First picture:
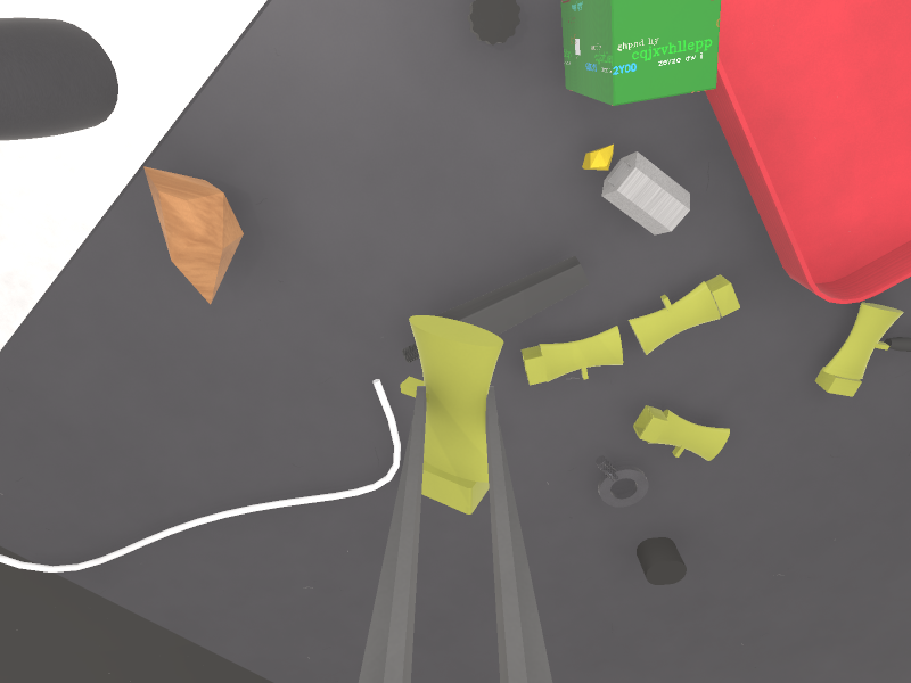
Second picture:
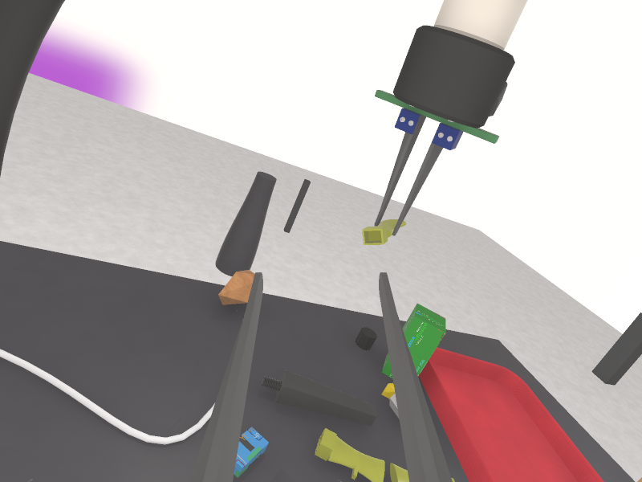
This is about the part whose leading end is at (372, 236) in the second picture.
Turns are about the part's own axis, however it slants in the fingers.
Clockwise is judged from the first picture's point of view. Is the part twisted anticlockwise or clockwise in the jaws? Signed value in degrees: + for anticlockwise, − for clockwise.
-29

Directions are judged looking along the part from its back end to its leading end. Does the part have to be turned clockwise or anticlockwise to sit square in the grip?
anticlockwise
